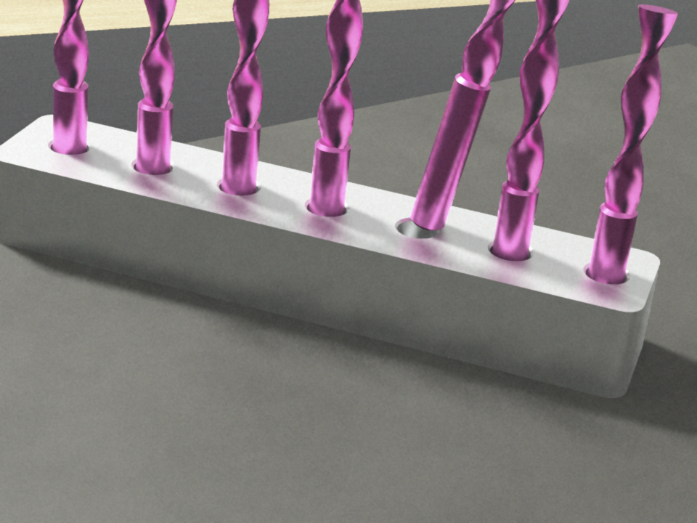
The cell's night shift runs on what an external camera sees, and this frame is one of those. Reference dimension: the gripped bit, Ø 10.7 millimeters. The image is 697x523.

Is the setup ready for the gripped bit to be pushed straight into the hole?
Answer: No. Tilt the gripped bit's upper end 10 degrees left, pivoting on its bottom. Shift the gripped bit 2.4 mm left and 1.9 mm closer to the camera. Then push it straight in.
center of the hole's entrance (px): [417, 227]
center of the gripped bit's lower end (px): [426, 223]
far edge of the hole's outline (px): [418, 219]
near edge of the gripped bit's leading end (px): [425, 229]
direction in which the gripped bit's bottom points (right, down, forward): [-0.26, 0.85, 0.46]
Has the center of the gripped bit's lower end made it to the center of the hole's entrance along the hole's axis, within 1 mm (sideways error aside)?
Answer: yes
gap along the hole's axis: 0.9 mm
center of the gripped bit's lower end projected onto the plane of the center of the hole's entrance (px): [426, 226]
